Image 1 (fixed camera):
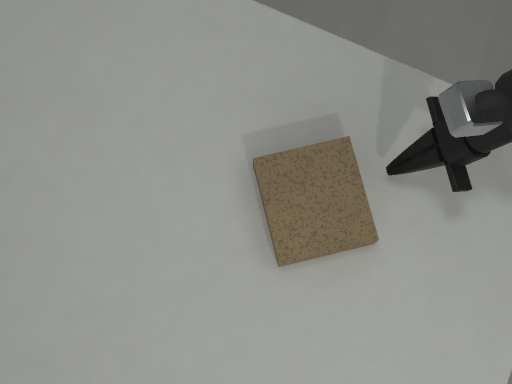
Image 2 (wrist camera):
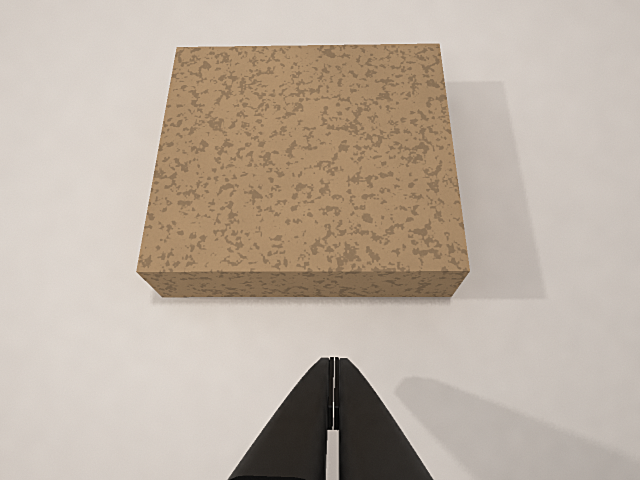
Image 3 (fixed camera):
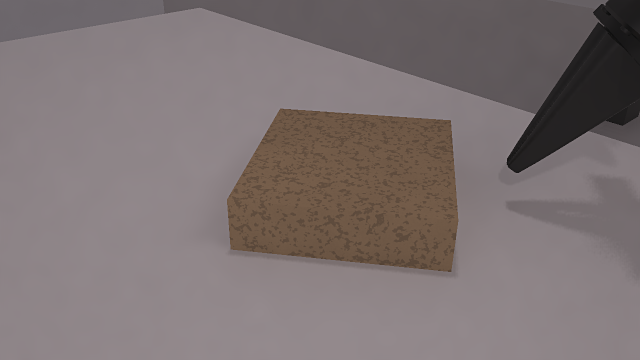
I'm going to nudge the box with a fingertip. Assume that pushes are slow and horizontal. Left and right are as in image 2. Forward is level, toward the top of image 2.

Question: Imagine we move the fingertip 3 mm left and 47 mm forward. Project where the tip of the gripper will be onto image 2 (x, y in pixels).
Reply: (323, 223)

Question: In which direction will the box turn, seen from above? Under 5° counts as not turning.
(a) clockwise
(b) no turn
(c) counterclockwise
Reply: b

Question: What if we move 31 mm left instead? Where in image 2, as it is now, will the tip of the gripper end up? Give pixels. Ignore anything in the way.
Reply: (229, 367)

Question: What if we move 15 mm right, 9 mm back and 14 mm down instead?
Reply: (382, 405)

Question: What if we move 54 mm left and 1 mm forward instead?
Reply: (152, 363)

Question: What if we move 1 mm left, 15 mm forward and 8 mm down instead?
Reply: (331, 323)

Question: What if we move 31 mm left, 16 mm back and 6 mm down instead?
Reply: (228, 425)
